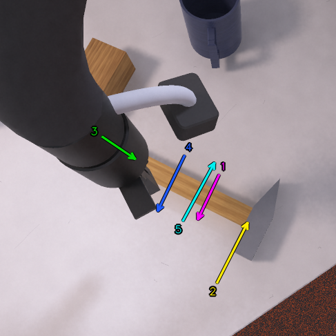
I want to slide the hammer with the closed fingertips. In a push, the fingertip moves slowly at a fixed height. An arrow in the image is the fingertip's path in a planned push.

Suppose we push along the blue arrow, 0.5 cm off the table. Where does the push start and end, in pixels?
From (184, 155) to (157, 210)

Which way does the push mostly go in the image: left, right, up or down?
down

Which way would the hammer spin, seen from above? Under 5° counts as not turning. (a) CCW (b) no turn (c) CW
a
